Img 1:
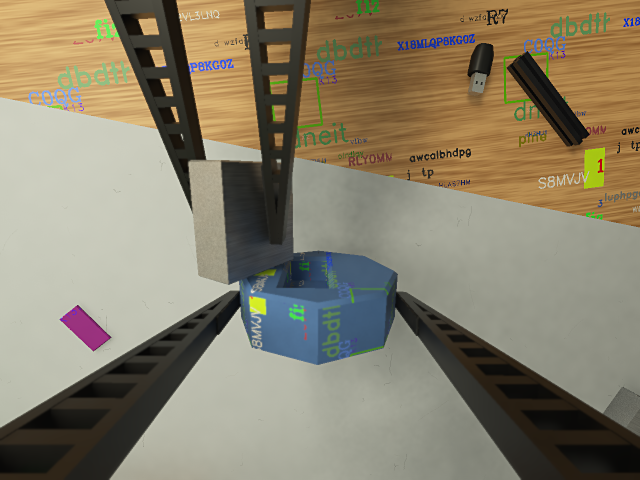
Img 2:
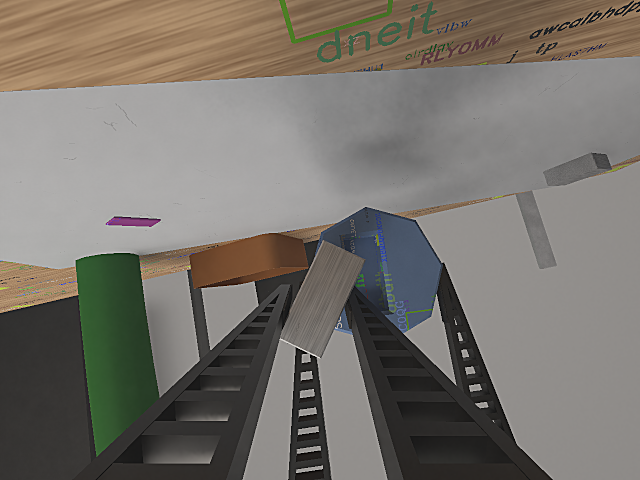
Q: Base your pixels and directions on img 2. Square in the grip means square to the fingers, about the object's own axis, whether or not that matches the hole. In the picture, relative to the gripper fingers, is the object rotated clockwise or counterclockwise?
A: It's rotated clockwise.
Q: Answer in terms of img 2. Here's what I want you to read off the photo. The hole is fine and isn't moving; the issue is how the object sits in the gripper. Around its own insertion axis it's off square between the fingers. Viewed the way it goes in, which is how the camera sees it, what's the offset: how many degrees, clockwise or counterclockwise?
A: 25 degrees clockwise
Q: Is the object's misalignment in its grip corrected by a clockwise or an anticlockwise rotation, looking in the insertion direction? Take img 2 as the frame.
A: Anticlockwise
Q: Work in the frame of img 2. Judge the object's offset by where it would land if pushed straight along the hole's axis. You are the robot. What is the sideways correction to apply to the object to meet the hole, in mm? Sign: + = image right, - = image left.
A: +25.0 mm
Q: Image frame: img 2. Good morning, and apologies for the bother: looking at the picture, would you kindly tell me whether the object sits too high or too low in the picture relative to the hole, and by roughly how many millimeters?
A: Too low, by 8.7 mm
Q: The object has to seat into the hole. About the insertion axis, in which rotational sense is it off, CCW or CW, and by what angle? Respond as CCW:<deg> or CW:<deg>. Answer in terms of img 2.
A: CW:33
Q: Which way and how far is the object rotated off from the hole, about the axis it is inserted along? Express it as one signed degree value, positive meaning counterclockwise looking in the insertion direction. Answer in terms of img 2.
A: -33°
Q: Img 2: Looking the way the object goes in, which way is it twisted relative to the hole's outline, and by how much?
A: Clockwise, 33°
